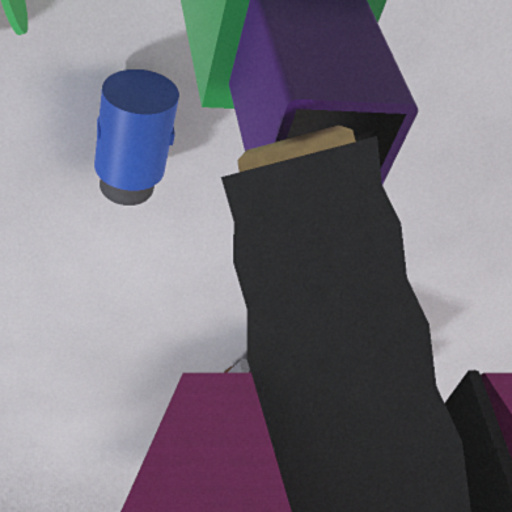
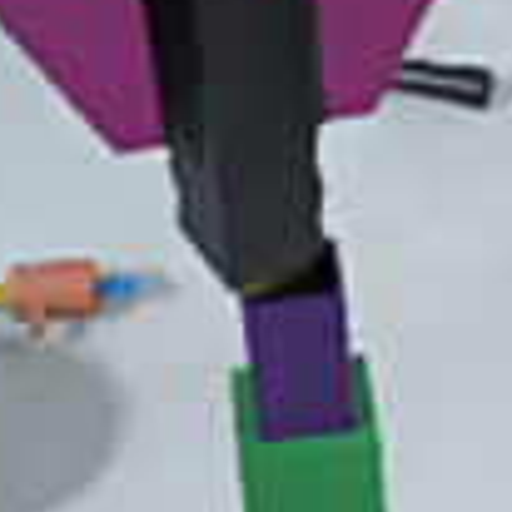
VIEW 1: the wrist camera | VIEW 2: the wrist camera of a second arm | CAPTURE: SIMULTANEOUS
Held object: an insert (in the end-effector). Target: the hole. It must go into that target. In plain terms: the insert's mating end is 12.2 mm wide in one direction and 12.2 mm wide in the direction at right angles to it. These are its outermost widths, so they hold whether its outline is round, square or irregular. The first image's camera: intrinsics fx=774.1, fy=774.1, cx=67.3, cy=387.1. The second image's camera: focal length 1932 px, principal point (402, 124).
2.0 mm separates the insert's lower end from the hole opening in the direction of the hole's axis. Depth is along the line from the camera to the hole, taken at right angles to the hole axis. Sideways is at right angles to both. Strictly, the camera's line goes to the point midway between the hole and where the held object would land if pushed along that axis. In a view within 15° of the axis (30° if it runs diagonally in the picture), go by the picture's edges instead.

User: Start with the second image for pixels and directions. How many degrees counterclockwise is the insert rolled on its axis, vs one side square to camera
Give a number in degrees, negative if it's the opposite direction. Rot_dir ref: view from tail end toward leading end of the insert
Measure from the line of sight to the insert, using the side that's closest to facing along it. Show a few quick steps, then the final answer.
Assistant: Across its leading end, its midline runs from (223, 279) to (286, 252)
Square to the camera, that would run from (219, 269) to (290, 261)
So it's rolled about 24° counterclockwise
=> 24
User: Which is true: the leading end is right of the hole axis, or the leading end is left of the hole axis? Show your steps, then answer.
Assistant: Leading end at (255, 265), hole at (289, 272)
Gap along the axis ≈ 2.0 mm
Pushed straight in, it lands at (256, 277)
Its miss has a component of 33.4 px left
Scale that way ≈ 7.02 px/mm
Offset = 33.4 / 7.02 = 4.8 mm
=> Left
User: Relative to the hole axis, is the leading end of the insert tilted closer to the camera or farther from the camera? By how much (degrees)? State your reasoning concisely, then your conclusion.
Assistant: Leading end at (255, 265)
30 mm back along its center line: (237, 103)
If it were straight, that would be at (234, 85)
The difference has a component of 16.0 px closer to the camera
At about 3.9 px/mm, that's 16.0 / 3.9 = 4.1 mm
Its tail end leans asin(4.1 / 30) = 8° that way, so its leading end points farther from the camera
=> 8° farther
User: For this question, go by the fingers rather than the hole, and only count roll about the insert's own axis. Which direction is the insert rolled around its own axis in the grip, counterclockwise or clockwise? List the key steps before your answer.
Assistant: Across its leading end, its midline runs from (223, 279) to (286, 252)
Square in the fingers, that would run from (220, 271) to (290, 260)
So it's rolled about 21° counterclockwise
=> Counterclockwise
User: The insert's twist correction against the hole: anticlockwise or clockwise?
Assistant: The twist correction is clockwise.
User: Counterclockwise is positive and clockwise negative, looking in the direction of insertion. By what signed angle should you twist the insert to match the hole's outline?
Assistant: -24°
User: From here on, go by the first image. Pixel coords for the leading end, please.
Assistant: (296, 168)
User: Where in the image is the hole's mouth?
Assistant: (333, 158)
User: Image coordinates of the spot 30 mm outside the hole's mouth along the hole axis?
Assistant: (401, 357)
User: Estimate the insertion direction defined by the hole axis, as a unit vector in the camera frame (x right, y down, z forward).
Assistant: [-0.02, -0.81, 0.59]
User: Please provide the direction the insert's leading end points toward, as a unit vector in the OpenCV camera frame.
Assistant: [-0.01, -0.88, 0.47]
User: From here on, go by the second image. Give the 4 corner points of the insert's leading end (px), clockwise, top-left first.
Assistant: (207, 258), (269, 231), (303, 272), (240, 300)
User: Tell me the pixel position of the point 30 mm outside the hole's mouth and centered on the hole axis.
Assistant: (271, 94)
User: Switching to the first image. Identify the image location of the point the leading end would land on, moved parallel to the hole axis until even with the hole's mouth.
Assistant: (293, 157)
